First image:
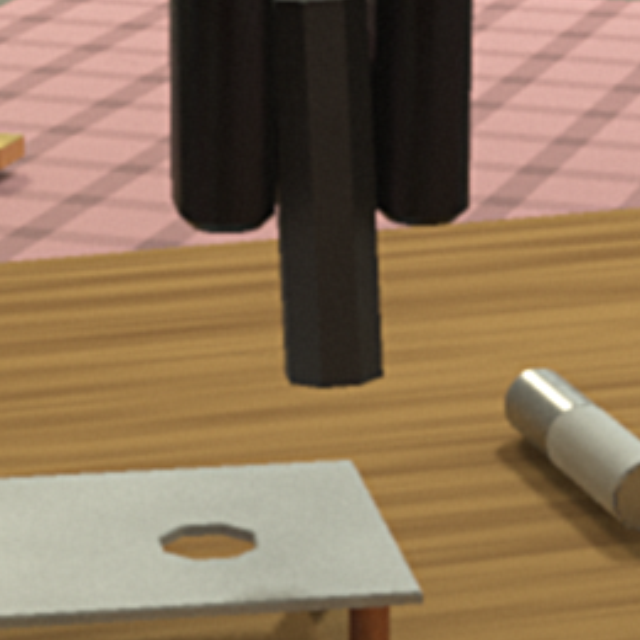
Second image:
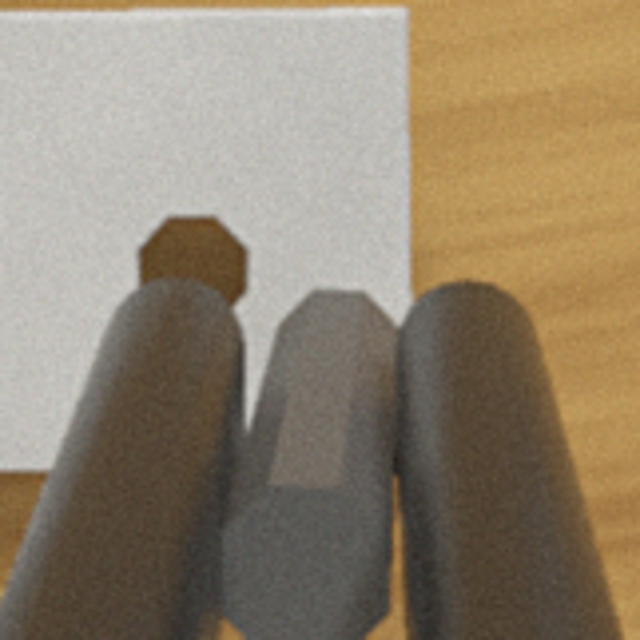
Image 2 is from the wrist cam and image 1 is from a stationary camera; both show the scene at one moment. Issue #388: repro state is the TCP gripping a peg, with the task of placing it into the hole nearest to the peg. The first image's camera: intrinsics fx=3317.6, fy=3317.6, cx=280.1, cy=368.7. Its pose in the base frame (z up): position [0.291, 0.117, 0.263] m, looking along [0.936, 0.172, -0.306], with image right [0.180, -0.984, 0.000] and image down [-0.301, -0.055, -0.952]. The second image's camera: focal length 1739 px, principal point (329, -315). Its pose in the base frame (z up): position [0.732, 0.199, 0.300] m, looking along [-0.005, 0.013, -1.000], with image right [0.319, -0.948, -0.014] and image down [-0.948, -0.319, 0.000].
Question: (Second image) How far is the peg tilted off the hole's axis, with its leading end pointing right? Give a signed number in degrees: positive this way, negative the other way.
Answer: +3
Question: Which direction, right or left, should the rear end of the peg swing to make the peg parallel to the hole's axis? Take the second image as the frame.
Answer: right
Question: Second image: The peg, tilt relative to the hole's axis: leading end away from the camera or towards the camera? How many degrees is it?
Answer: away, 4°
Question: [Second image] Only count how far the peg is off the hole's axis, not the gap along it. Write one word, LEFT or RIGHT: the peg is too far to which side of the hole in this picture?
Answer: RIGHT
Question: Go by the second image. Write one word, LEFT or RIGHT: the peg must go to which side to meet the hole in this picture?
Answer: LEFT
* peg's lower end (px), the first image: (334, 376)
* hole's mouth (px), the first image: (208, 541)
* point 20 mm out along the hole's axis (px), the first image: (207, 387)
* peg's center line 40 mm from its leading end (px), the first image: (318, 52)
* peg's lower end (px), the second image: (338, 352)
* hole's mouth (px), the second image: (192, 273)
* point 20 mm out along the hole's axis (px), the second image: (172, 345)
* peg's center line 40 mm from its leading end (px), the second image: (310, 530)
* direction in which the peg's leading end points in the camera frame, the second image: [0.05, 0.07, 1.00]
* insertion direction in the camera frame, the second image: [0.01, 0.00, 1.00]
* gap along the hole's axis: 20.8 mm
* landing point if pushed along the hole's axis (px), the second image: (340, 276)
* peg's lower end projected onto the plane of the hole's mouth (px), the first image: (333, 535)
